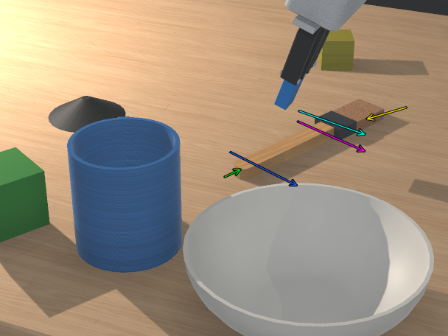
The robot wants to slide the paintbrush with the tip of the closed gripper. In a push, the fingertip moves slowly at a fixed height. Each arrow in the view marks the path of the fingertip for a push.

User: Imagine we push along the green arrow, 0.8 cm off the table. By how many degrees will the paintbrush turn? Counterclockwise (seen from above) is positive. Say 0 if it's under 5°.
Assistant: 0
